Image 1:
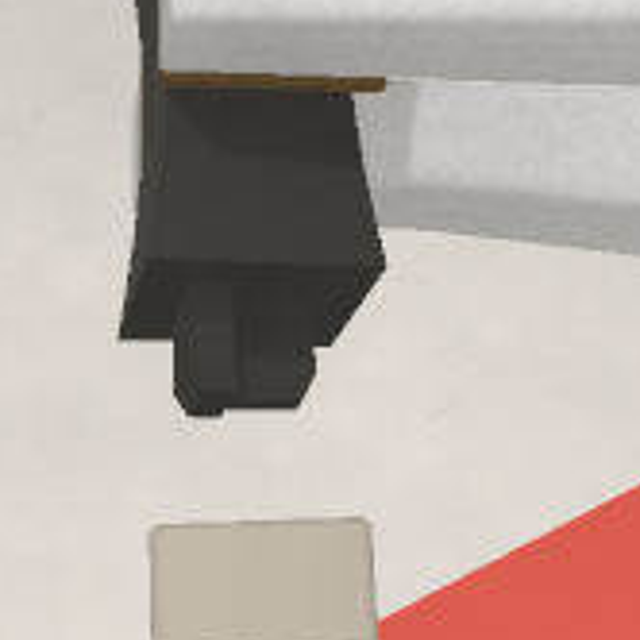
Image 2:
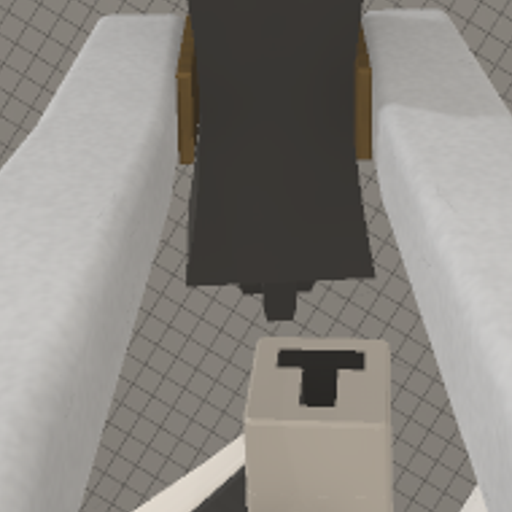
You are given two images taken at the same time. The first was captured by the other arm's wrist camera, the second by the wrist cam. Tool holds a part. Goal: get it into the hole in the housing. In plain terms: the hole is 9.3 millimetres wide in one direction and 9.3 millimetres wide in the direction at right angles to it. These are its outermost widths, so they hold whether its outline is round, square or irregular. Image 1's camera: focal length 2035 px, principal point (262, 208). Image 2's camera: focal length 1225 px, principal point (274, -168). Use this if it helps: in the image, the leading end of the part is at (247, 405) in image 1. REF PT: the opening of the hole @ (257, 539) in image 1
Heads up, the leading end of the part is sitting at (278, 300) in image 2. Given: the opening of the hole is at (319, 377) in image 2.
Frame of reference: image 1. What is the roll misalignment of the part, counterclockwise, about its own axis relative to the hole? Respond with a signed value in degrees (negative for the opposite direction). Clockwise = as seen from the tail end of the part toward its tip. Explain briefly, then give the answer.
Across its tip, its midline runs from (195, 403) to (298, 406)
Matched to the hole, that would run from (194, 405) to (299, 404)
So it's rolled about 8° counterclockwise
Final answer: 8
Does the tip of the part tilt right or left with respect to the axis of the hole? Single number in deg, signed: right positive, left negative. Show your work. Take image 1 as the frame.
Tip at (247, 405)
20 mm back along its center line: (242, 130)
If it were straight, that would be at (235, 128)
The difference has a component of 6.6 px right
At about 14.17 px/mm, that's 6.6 / 14.17 = 0.5 mm
Its tail end leans asin(0.5 / 20) = 1° that way, so its tip points left
Final answer: -1
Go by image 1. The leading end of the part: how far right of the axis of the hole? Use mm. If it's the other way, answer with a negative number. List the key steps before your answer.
Tip at (247, 405), hole at (257, 539)
Gap along the axis ≈ 8.3 mm
Pushed straight in, it lands at (252, 528)
Its miss has a component of 4.9 px left
Scale that way ≈ 14.97 px/mm
Offset = 4.9 / 14.97 = 0.3 mm
Final answer: -0.3
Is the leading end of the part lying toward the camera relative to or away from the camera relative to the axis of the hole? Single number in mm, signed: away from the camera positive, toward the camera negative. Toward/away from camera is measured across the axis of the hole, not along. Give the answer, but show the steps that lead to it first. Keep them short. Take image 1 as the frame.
Image 1: tip at (247, 405), hole at (257, 539)
Image 2: tip at (278, 300), hole at (319, 377)
Let g be the gap along the axis, d the offset away from image 1's camera, and s the offset to the right in image 1
s ≈ -0.3 mm
In image 1 it looks 8.9 mm out along the axis: 0.98 g - 0.18 d = 8.9
In image 2 it looks -4.0 mm across the axis (right is positive): 0.99 d - 0.11 s = -4.0
Solving: g = 8.3 mm, d = -4.1 mm
Final answer: -4.1
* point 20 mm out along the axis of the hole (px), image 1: (246, 259)
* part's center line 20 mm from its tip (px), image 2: (274, 120)
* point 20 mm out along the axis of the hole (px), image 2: (314, 198)
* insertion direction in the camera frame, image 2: [0.03, 0.98, 0.19]
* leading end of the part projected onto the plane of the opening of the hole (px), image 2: (280, 373)
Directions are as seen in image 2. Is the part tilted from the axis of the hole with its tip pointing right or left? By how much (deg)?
1° left
